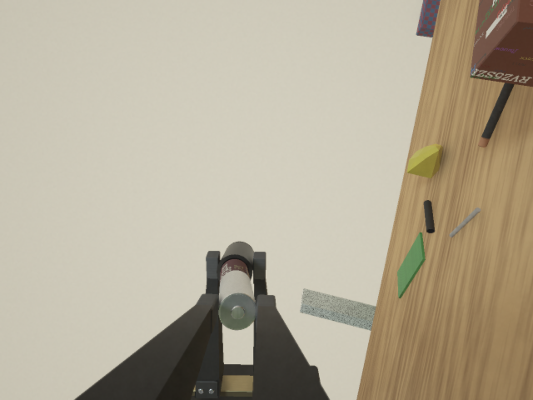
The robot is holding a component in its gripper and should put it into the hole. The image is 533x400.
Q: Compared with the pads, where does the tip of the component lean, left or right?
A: Left

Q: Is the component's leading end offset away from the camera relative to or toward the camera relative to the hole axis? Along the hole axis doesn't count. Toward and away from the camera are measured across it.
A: Toward

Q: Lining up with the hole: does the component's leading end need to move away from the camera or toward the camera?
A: Away

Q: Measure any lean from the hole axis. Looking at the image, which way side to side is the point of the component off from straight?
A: Left

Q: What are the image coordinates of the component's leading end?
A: (234, 272)

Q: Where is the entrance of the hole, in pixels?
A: (234, 272)

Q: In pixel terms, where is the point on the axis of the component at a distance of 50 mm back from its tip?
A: (236, 300)

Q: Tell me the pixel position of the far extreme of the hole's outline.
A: (230, 285)

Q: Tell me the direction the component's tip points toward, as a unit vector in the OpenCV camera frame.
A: [-0.12, -0.07, 0.99]

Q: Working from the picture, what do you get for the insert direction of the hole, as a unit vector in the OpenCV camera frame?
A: [-0.01, -0.07, 1.00]

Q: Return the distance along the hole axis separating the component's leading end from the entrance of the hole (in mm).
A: 6.9 mm

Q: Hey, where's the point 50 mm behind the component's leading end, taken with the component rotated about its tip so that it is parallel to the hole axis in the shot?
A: (225, 300)

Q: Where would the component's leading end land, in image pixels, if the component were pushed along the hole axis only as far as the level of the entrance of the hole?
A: (235, 269)
